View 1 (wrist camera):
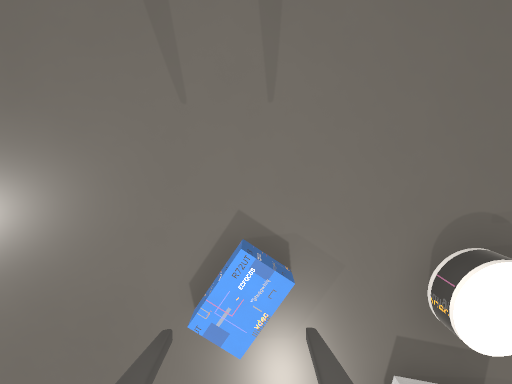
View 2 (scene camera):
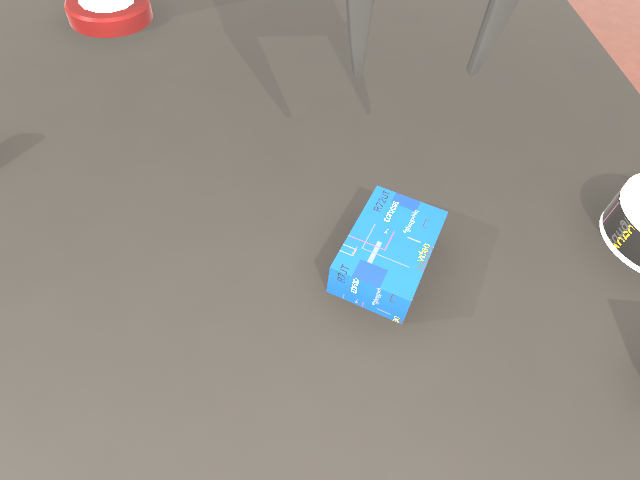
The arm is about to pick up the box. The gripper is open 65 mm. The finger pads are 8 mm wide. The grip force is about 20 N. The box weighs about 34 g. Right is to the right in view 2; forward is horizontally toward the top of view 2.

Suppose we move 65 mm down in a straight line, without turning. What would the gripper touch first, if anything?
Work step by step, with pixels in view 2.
Path of the gripper's tip: [415, 74] to [394, 159]
Height above the table: 127 mm to 63 mm
Nothing is in the way.
Answer: Nothing
